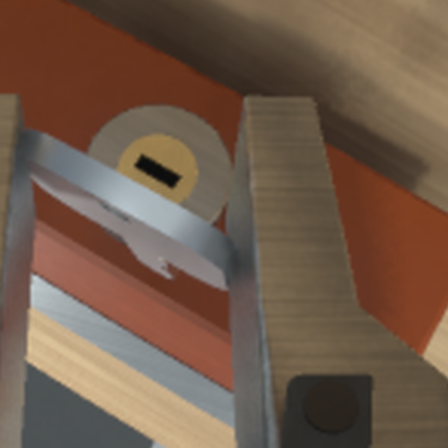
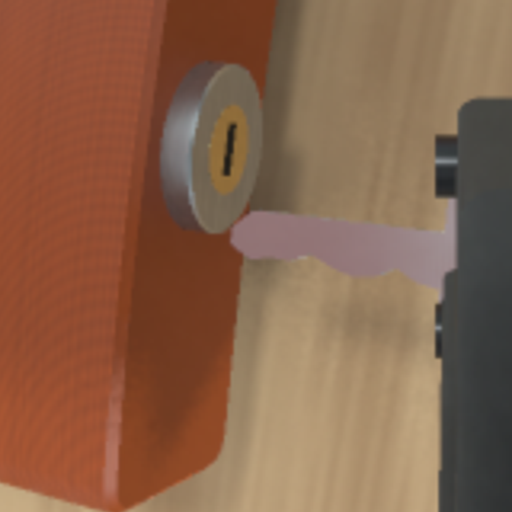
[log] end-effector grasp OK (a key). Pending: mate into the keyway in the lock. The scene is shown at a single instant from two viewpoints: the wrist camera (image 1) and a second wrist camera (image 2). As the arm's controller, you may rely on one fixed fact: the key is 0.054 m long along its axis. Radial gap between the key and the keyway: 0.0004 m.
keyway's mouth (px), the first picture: (157, 171)
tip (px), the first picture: (164, 268)
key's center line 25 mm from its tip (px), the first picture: (146, 239)
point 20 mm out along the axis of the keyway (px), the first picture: (160, 122)
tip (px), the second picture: (235, 235)
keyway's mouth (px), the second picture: (229, 149)
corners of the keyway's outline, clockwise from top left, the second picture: (228, 122), (236, 123), (229, 176), (221, 176)
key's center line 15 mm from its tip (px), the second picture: (340, 248)
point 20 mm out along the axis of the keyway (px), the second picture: (363, 166)
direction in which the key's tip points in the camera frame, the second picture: [-0.92, -0.13, 0.36]
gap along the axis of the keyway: 9 mm
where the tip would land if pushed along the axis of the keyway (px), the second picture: (170, 225)
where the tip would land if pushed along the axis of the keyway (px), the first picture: (162, 284)
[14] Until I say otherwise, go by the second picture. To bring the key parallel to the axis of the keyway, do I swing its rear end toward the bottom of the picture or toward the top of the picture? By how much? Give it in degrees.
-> 1° down
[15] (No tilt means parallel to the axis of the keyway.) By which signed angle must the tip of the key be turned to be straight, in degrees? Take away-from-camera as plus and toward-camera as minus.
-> -10°
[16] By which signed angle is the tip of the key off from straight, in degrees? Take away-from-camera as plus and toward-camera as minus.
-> +10°
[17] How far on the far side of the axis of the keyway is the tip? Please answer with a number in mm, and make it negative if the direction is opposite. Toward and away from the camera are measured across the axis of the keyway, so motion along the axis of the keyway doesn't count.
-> -15
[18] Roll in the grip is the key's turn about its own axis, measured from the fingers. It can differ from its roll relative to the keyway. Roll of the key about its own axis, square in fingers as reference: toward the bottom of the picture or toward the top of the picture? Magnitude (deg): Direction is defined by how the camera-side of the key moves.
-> 30° up
